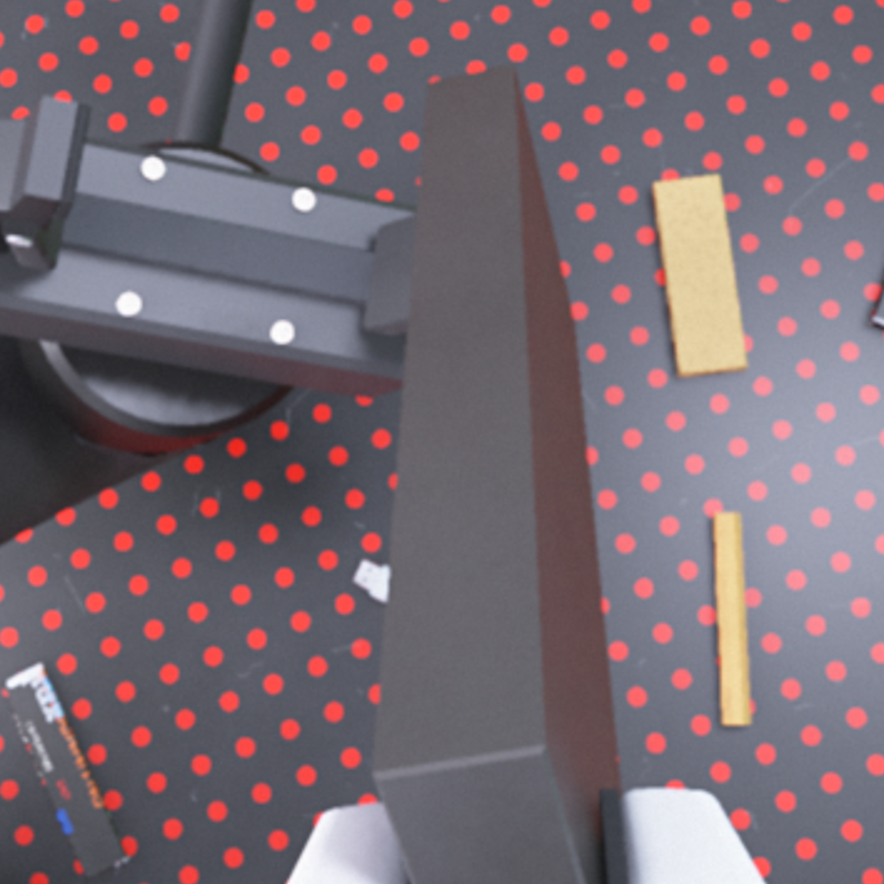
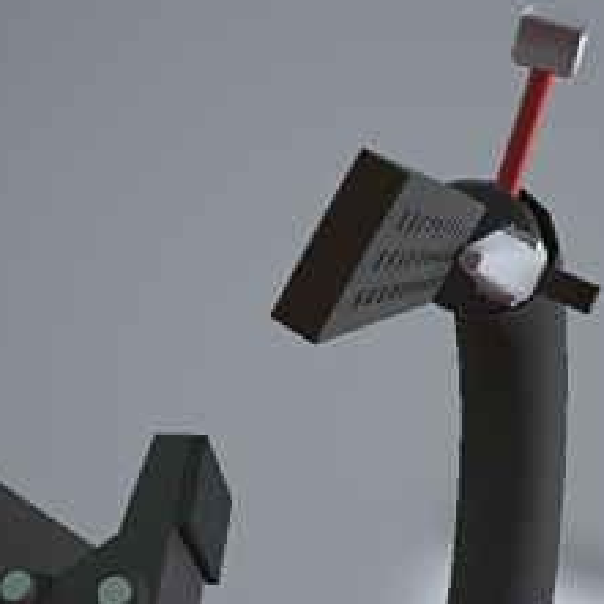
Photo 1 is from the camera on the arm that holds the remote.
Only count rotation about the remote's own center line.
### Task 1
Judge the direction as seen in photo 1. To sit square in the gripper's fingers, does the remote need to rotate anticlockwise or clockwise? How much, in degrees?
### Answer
clockwise, 8.5°

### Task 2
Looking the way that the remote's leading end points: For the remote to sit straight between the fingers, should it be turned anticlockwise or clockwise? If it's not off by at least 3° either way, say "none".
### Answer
clockwise

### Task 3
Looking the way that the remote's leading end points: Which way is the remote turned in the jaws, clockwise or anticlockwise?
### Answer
anticlockwise

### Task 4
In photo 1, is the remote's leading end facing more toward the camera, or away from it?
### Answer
away
